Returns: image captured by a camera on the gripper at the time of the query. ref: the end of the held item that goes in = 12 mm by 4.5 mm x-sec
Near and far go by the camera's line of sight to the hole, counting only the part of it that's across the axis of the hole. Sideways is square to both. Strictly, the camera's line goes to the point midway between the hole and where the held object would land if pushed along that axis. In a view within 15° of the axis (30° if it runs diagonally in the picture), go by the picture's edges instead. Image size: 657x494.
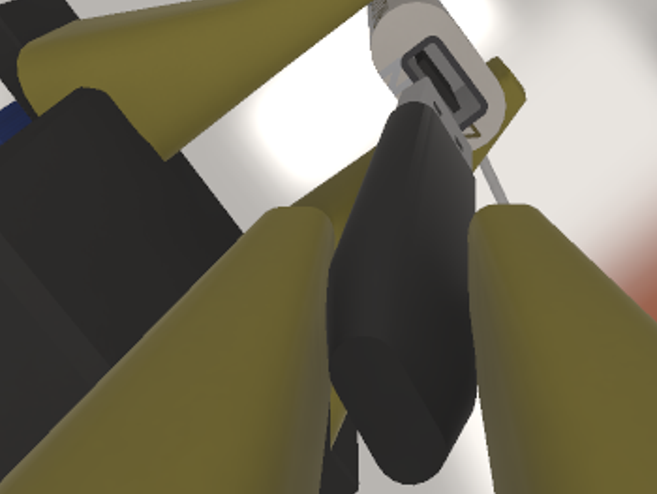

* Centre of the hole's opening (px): [444, 84]
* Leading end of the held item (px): [436, 119]
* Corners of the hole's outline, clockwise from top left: [406, 61], [433, 41], [482, 107], [455, 127]
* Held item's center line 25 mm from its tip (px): [421, 207]
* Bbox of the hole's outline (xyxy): [406, 41, 482, 127]
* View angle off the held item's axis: 20 degrees
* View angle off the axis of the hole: 20 degrees
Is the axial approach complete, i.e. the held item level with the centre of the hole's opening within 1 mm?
No
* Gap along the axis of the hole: 5.3 mm
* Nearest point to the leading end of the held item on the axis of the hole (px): [449, 96]
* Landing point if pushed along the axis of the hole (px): [432, 105]
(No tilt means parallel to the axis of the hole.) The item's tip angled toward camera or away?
away
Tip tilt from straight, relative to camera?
5° away from the camera.
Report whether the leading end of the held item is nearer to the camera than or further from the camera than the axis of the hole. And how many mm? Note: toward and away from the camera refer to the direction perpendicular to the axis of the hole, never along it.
2.3 mm further
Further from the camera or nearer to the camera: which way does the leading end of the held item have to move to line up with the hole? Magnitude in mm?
2.3 mm nearer
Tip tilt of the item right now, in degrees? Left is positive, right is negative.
-10°
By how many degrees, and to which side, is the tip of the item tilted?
10° to the right
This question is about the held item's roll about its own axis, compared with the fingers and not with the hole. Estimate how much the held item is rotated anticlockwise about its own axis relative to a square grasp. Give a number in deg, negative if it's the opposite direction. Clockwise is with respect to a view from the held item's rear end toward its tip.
31
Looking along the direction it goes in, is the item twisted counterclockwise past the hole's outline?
No.
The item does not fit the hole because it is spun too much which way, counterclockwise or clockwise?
clockwise
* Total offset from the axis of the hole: 3.7 mm
